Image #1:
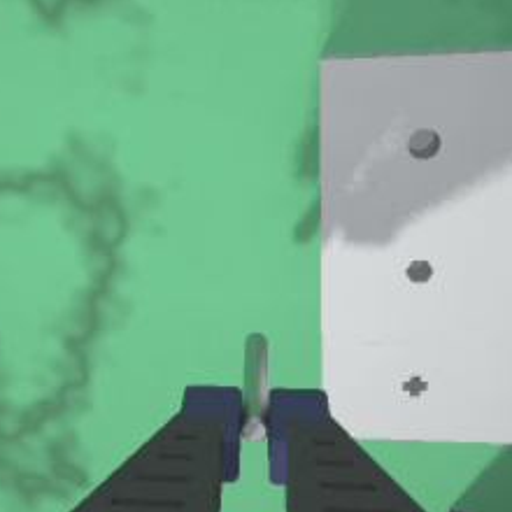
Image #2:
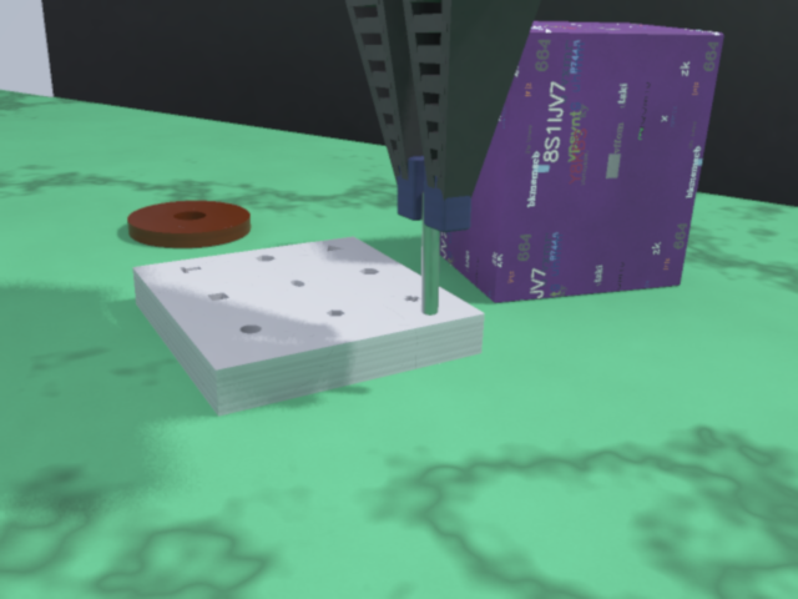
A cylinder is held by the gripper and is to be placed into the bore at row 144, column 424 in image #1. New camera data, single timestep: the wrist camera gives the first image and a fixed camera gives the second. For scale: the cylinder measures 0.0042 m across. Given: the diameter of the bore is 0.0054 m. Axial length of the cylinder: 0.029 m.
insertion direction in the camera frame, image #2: [-0.03, 0.93, 0.37]

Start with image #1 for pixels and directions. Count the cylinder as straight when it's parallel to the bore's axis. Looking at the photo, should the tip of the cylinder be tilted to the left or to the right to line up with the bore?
To the right.

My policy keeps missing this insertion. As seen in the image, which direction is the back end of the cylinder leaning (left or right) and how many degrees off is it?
Right, 4 degrees
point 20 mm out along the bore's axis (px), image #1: (440, 171)
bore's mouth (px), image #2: (250, 329)
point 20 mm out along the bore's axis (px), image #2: (247, 253)
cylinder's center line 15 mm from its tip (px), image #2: (430, 251)
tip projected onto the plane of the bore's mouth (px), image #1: (260, 320)
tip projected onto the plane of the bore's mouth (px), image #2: (427, 348)
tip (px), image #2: (429, 313)
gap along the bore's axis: 9 mm
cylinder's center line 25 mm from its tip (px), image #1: (254, 415)
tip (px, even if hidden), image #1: (256, 341)
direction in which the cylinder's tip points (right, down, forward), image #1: [0.08, -0.33, 0.94]

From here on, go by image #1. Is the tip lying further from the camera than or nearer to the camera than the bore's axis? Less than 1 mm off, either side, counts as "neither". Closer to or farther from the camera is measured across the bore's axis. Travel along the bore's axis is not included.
further

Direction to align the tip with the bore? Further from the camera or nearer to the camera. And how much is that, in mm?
nearer, 32 mm
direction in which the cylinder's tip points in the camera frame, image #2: [0.00, 0.95, 0.31]

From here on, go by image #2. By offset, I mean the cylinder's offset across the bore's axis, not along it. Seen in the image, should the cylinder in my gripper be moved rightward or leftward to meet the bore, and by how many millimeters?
Leftward, 43 mm

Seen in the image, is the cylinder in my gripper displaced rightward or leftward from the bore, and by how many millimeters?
Rightward, 43 mm
